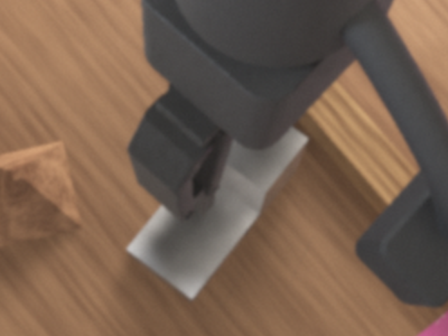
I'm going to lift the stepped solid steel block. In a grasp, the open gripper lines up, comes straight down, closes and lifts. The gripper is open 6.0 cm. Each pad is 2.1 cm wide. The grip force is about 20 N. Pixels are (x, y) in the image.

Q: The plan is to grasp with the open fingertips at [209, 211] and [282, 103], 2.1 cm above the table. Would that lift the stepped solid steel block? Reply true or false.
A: true
